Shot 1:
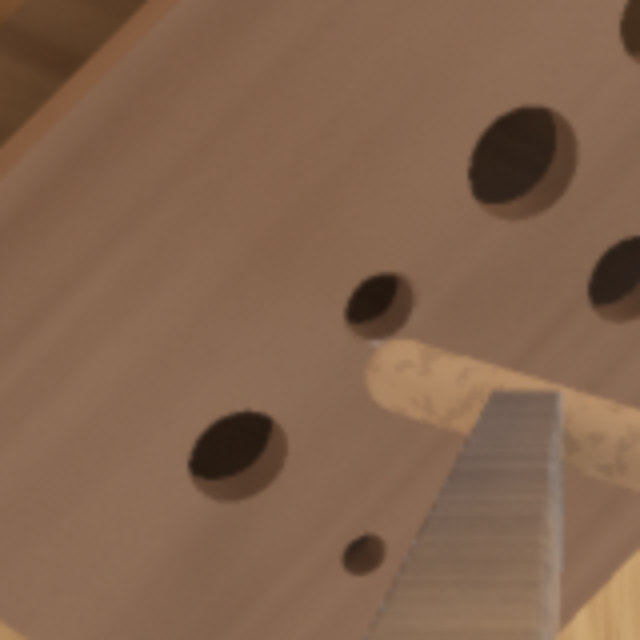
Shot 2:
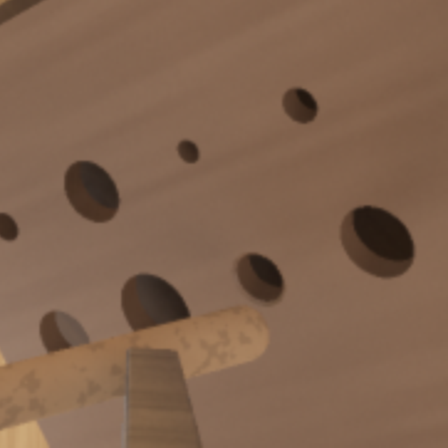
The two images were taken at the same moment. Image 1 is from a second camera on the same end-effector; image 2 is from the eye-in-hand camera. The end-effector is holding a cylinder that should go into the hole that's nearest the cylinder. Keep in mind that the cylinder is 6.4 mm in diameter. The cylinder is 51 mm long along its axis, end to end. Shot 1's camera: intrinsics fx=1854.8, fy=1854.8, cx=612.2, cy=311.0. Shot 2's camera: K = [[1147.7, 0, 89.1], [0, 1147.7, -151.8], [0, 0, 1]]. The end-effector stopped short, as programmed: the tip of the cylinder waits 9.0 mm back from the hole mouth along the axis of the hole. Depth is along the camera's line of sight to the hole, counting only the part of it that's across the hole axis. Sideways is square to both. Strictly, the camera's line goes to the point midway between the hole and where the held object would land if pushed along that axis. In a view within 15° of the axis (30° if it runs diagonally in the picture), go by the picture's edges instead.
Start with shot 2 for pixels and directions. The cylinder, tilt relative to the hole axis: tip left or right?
Right

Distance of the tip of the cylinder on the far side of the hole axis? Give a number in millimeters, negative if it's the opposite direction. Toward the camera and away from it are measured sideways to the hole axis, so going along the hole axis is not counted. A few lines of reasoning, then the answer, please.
Shot 2: tip at [264, 327], hole at [258, 279]
Shot 1: tip at [372, 366], hole at [382, 309]
Let g be the gap along the axis, d the offset away from shot 2's camera, and s the offset to the right in shot 2
s ≈ 4.2 mm
In shot 2 it looks 3.8 mm out along the axis: 0.64 g + 0.77 d - 0.02 s = 3.8
In shot 1 it looks 3.0 mm out along the axis: 0.57 g - 0.39 d - 0.73 s = 3.0
Solving: g = 9.0 mm, d = -2.4 mm
Answer: -2.4
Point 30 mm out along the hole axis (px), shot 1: [530, 460]
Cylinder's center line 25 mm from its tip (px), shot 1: [622, 445]
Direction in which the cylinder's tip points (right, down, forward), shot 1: [-0.88, -0.25, 0.40]
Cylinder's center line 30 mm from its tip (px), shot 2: [42, 386]
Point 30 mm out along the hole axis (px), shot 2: [146, 414]
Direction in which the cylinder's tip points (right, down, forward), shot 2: [0.90, -0.05, 0.43]
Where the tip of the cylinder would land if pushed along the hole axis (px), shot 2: [292, 290]
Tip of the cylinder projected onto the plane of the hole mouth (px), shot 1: [333, 324]

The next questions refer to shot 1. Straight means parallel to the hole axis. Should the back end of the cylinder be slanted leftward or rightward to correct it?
It should be slanted leftward.

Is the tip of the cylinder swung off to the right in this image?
No.
